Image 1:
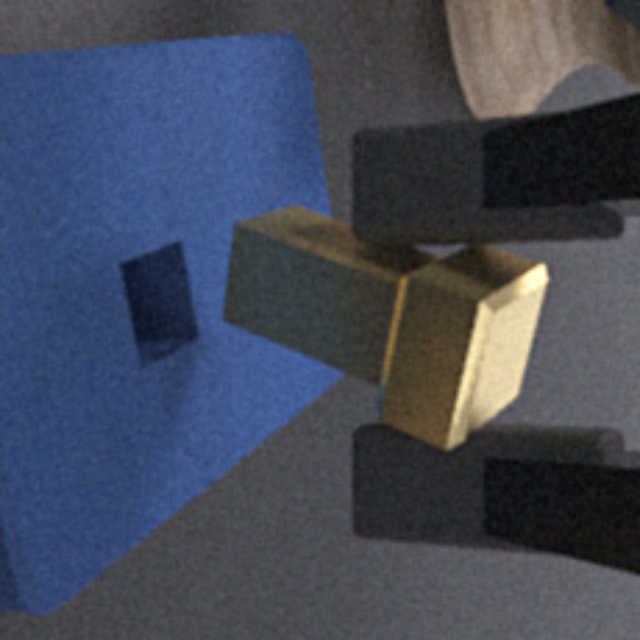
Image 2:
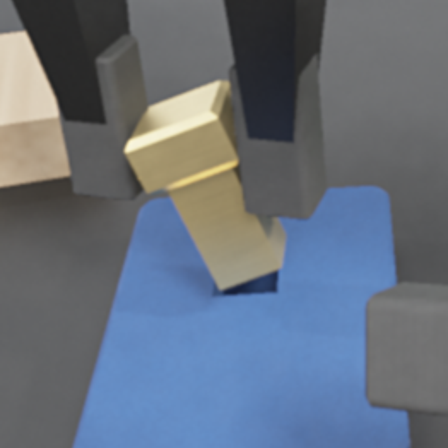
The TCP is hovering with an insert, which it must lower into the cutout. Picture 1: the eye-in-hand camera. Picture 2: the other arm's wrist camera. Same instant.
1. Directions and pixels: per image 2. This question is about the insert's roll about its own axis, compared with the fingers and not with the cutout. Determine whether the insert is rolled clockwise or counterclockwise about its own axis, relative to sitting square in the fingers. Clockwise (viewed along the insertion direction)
counterclockwise
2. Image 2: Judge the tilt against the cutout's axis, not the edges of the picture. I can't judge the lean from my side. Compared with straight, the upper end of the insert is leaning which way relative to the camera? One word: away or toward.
away
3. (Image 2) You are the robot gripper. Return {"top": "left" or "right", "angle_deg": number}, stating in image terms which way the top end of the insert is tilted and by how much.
{"top": "left", "angle_deg": 18}
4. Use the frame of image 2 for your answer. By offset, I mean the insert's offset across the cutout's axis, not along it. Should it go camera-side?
No.
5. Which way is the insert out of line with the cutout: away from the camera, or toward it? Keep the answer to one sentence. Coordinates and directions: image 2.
It is out of line toward the camera.
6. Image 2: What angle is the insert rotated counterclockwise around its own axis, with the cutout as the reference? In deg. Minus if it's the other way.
0
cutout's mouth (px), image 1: [161, 303]
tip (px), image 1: [258, 261]
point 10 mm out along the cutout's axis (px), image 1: [252, 300]
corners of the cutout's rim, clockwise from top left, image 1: [119, 263], [181, 239], [199, 338], [140, 370]
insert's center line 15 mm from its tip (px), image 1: [388, 311]
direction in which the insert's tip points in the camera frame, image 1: [-0.87, -0.34, 0.36]
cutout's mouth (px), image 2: [247, 274]
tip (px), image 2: [254, 261]
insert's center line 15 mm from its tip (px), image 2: [213, 181]
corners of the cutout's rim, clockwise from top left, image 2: [218, 257], [280, 253], [277, 292], [212, 297]
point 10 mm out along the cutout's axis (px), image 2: [240, 224]
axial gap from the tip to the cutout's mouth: 7.5 mm
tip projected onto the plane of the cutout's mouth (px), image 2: [258, 299]
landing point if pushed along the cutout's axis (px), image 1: [194, 264]
